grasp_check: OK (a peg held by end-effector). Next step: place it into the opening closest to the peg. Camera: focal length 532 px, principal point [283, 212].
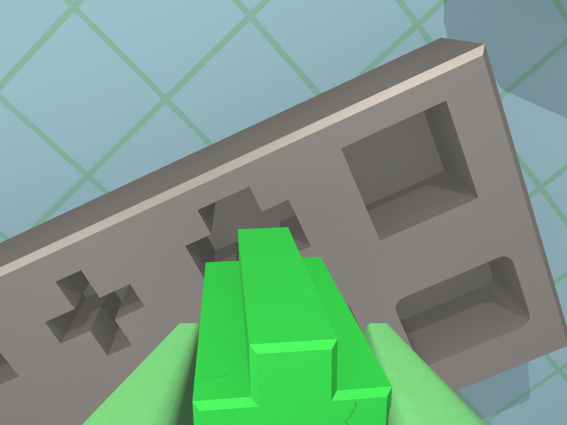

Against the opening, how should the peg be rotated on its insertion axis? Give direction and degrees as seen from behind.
Anticlockwise 24°
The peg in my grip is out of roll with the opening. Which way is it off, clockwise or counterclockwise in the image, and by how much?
Clockwise, by 24°.
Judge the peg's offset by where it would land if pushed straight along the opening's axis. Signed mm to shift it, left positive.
3 mm
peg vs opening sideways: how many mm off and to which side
3 mm, right
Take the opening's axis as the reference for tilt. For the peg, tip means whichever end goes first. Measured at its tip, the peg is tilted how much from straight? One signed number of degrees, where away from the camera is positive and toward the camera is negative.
+7°
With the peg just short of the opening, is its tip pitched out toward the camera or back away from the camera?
Back away from the camera
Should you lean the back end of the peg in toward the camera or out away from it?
away
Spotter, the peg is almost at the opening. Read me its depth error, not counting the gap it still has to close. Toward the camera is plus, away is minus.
-1 mm
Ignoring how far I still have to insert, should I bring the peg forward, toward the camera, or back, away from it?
I should bring it forward.
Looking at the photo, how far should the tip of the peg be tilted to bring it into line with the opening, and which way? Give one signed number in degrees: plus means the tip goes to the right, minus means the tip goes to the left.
2°
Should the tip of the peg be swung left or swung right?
It should be swung right.
